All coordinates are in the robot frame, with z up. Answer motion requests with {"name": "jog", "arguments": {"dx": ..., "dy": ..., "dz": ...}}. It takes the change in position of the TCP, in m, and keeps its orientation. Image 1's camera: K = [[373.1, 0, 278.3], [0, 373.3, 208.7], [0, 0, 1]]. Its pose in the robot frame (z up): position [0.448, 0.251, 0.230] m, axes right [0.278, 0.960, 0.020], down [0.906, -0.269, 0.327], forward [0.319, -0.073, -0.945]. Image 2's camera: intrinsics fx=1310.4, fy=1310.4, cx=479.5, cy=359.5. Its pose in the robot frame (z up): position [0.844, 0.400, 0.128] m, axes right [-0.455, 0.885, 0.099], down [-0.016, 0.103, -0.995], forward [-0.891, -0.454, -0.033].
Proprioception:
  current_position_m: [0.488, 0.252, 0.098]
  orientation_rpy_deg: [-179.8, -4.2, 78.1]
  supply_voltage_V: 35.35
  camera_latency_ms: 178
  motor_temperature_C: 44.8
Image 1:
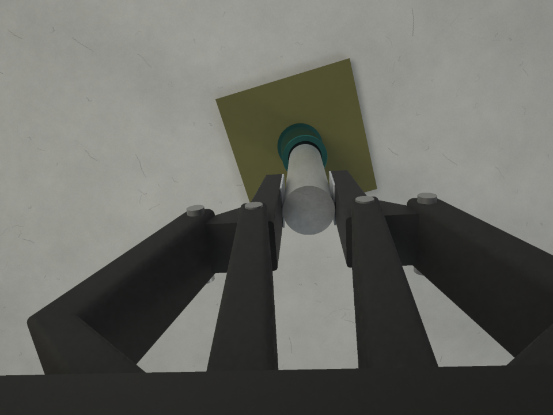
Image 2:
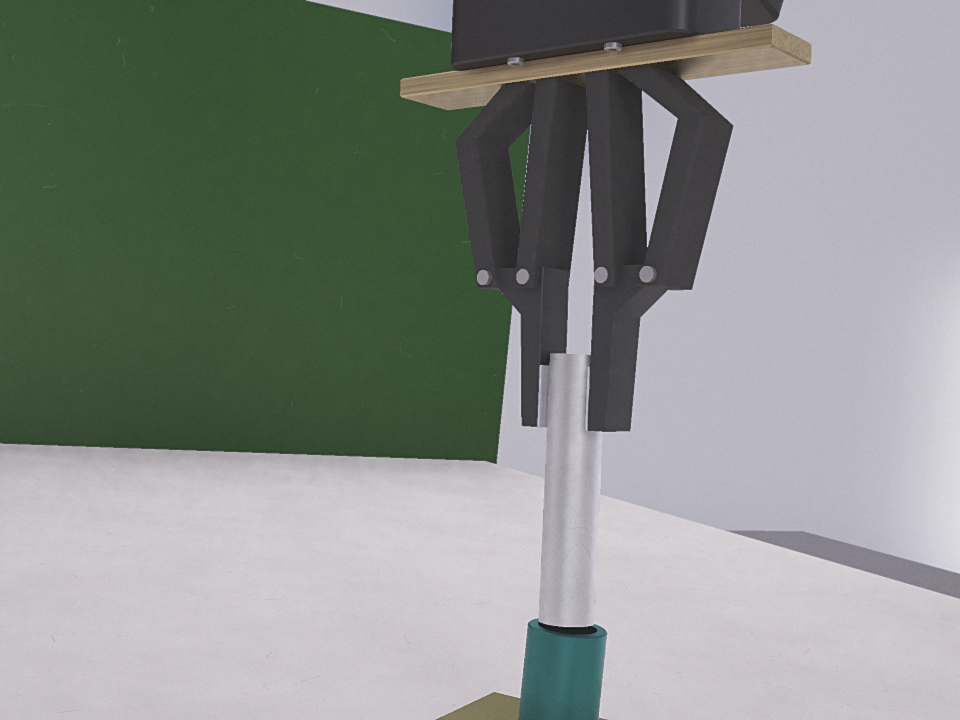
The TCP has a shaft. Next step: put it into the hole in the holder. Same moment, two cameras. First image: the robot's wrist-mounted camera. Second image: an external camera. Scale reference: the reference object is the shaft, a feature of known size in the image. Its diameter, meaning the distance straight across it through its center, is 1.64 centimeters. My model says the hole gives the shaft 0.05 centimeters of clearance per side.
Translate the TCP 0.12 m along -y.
{"name": "jog", "arguments": {"dx": 0.000, "dy": -0.120, "dz": 0.000}}
